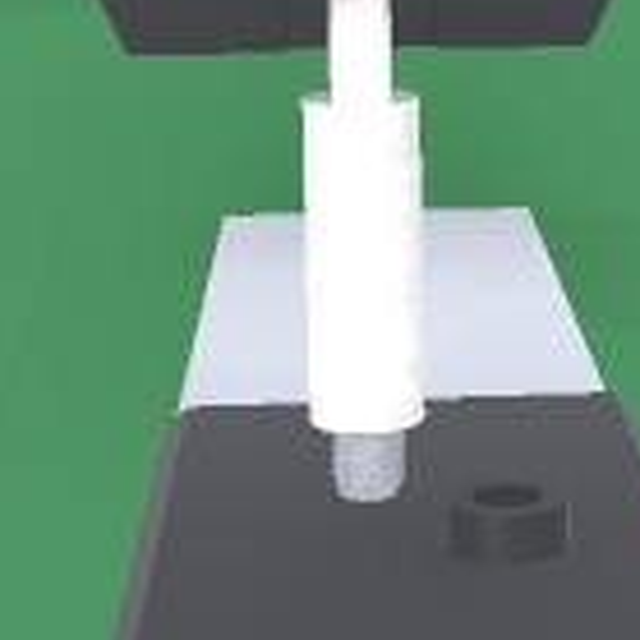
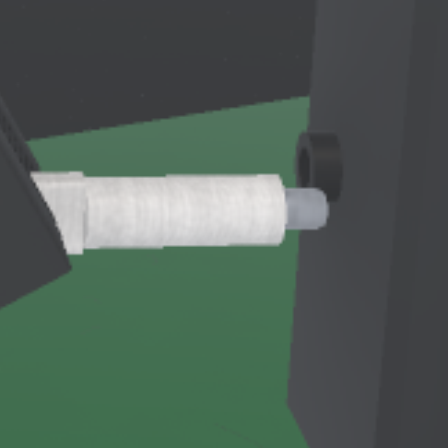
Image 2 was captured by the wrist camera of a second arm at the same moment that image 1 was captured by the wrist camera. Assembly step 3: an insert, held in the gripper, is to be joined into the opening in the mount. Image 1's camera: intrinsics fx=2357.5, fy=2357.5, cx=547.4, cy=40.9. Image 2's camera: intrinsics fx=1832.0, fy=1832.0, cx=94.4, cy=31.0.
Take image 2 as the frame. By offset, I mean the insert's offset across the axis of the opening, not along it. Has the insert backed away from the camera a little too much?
No
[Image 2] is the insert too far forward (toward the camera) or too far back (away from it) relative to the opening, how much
too far forward, 7 mm
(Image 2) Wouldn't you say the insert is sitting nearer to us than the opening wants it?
Yes
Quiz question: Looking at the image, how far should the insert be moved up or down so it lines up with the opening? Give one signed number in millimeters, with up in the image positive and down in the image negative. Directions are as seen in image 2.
+4 mm
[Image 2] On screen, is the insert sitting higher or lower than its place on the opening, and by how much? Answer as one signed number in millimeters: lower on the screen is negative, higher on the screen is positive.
-4 mm
